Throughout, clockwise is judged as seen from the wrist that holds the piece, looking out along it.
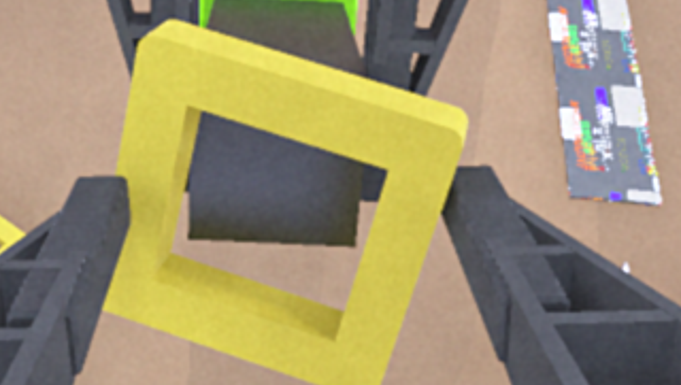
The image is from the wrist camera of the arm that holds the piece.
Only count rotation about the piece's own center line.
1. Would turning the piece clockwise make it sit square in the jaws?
No
